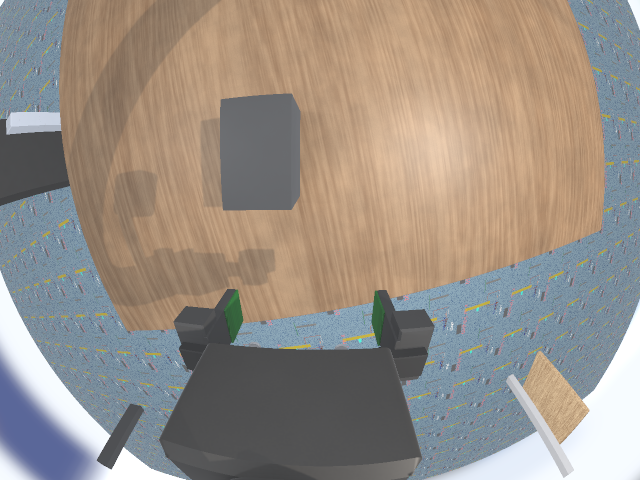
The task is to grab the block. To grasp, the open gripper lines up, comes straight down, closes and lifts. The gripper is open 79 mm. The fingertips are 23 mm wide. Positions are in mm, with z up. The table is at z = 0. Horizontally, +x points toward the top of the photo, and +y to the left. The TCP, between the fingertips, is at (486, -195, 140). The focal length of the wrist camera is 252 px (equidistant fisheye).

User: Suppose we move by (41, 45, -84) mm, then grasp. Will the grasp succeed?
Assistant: Yes
